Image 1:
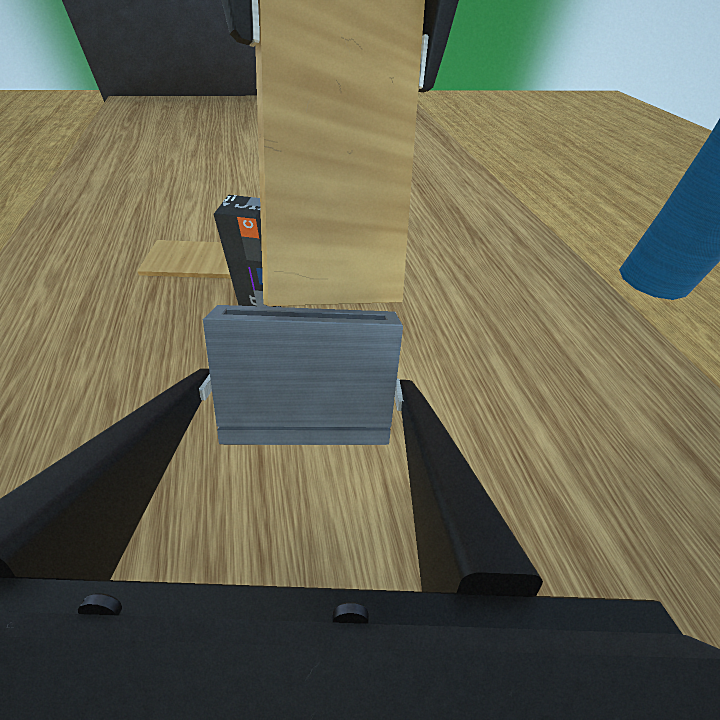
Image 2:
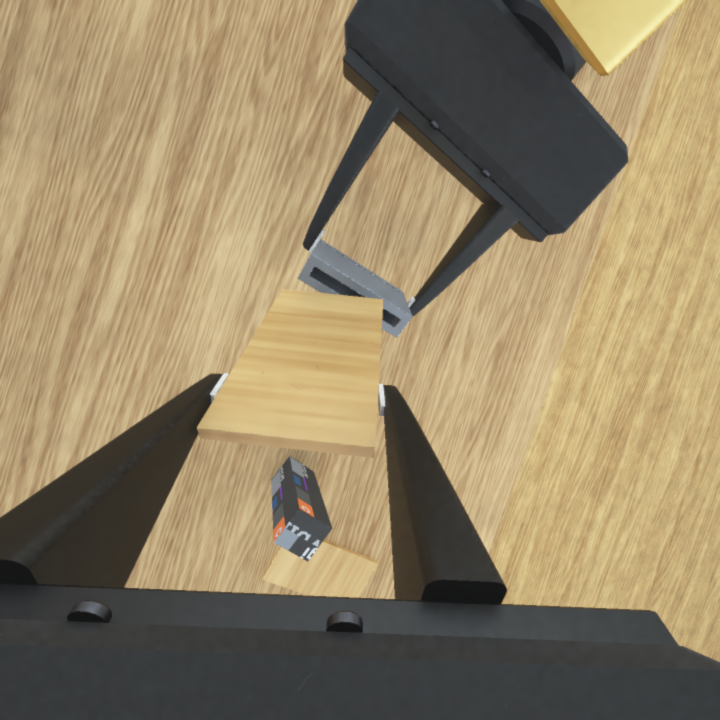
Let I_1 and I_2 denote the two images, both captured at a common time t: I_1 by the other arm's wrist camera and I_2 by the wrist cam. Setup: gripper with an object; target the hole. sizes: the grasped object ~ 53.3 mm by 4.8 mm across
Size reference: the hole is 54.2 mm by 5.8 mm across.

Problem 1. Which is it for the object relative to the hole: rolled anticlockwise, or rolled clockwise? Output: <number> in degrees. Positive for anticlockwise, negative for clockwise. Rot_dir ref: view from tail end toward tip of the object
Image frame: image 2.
28
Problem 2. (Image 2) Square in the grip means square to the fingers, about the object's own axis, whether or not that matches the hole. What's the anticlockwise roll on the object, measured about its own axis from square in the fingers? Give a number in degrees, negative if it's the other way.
0
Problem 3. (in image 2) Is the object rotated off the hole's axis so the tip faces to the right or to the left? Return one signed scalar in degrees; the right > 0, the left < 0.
4
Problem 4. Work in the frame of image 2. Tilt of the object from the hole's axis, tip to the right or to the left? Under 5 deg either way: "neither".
neither
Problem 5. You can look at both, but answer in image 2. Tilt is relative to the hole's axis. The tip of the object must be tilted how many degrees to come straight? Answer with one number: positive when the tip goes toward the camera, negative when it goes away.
-9°
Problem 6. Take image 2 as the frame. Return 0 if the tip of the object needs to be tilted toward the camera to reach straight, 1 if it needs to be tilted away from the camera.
1
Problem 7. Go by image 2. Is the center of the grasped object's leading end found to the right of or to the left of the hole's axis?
Left
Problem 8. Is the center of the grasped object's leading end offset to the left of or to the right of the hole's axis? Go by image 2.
Left
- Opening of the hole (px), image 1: (307, 314)
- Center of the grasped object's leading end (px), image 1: (339, 303)
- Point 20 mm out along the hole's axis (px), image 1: (306, 253)
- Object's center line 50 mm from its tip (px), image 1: (343, 144)
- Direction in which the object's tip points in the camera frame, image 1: [-0.04, 0.96, 0.27]
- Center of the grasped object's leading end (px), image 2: (332, 298)
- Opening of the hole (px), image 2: (356, 298)
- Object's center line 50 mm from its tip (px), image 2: (315, 351)
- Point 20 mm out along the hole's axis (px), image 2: (356, 311)
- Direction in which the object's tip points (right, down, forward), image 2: [0.08, -0.58, 0.81]
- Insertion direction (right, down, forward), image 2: [0.00, -0.46, 0.89]
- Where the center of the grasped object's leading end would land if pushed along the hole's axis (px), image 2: (332, 296)
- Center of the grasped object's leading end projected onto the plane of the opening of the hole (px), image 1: (339, 310)
